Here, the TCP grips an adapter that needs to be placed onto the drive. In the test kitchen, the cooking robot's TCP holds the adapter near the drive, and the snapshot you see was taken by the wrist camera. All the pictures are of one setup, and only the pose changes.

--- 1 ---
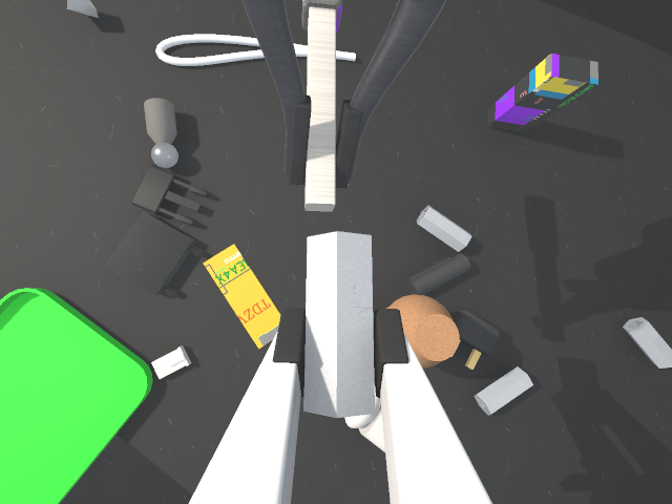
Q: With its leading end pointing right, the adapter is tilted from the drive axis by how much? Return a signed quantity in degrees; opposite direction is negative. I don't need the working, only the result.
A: 0

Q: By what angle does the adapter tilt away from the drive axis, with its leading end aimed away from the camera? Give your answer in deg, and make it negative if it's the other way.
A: 4

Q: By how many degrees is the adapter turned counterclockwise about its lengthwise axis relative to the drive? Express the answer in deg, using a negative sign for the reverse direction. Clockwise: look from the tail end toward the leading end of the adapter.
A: 14

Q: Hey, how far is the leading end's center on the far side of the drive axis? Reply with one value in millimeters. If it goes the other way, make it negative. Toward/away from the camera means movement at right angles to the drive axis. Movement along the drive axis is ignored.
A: -9.6

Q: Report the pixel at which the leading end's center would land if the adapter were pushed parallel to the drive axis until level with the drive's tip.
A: [340, 199]

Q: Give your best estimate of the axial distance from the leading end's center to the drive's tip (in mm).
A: 12.6 mm

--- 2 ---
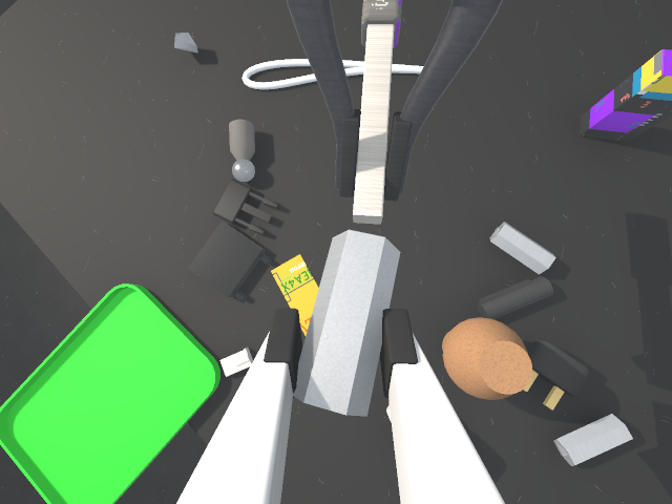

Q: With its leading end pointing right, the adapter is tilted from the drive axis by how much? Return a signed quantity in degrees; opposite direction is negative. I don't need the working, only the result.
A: 9

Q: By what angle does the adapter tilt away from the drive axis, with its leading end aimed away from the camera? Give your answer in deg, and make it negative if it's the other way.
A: 8

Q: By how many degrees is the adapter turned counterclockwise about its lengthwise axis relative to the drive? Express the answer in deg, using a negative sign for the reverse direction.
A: -29

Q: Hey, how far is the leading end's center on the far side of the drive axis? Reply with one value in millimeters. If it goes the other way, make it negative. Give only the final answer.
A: -6.7

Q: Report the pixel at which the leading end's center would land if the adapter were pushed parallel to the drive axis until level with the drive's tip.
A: [368, 213]

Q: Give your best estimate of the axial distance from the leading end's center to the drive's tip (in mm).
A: 9.5 mm

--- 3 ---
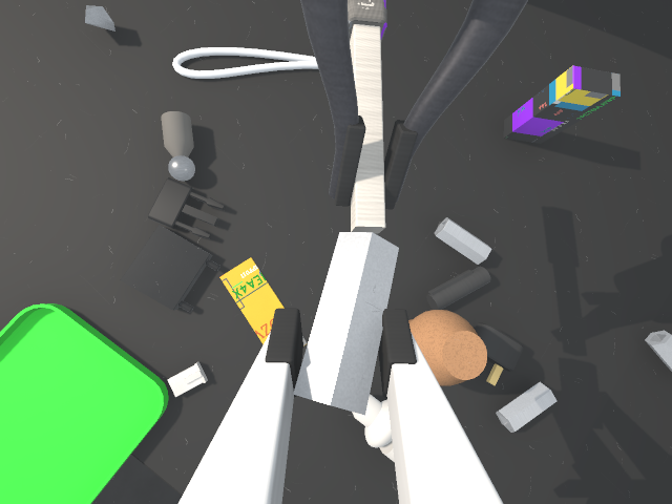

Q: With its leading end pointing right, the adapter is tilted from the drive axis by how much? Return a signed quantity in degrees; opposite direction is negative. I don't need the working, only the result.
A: 13

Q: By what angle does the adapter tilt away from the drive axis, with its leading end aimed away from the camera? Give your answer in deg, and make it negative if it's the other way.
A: 16

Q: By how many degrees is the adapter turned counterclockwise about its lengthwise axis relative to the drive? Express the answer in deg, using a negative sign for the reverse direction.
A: 5

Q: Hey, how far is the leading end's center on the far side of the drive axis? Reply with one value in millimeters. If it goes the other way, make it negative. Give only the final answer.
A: -1.3

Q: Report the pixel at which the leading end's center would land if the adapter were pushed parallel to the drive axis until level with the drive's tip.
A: [366, 229]

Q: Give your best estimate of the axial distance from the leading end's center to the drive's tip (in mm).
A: 5.4 mm
